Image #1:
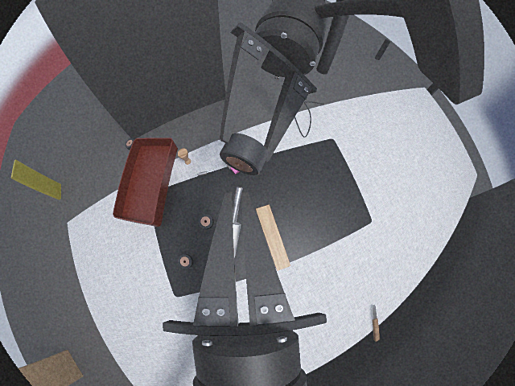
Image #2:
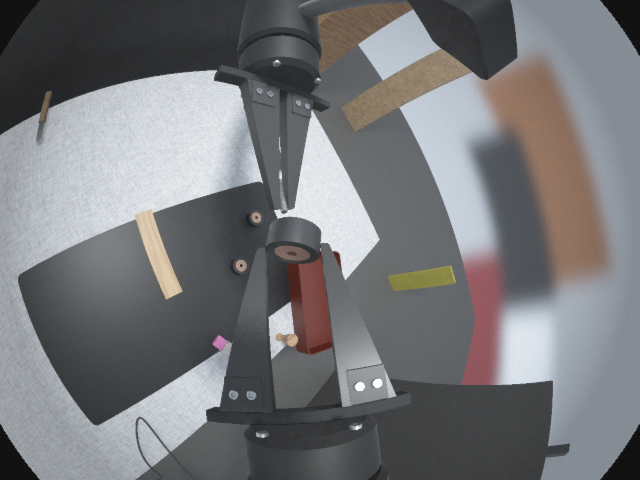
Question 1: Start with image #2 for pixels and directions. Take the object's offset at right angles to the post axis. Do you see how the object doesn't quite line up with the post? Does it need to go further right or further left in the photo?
It needs to go further left.

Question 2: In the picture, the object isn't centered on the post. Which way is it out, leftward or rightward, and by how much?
Rightward, 4.1 mm

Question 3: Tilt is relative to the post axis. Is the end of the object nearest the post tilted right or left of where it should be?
right

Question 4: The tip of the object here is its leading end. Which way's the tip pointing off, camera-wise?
Toward the camera.
